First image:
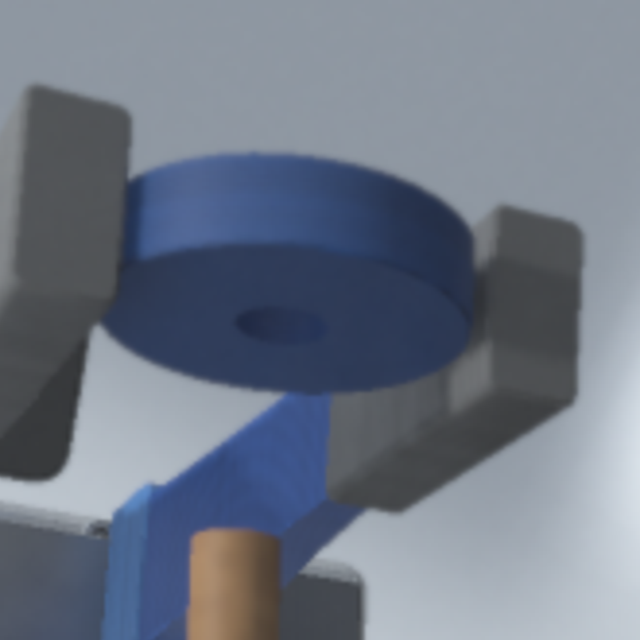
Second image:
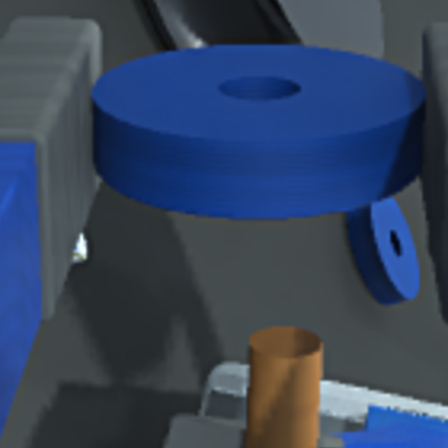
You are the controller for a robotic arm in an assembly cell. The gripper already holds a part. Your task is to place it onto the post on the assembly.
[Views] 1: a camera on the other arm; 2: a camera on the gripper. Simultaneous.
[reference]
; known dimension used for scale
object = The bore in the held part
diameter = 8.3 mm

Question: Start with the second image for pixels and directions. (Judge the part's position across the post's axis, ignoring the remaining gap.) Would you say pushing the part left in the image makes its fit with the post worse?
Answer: Yes
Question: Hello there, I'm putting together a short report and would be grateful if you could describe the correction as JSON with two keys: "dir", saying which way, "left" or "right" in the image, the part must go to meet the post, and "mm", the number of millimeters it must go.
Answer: {"dir": "right", "mm": 3.5}
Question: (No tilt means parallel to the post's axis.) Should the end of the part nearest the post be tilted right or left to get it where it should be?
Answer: left
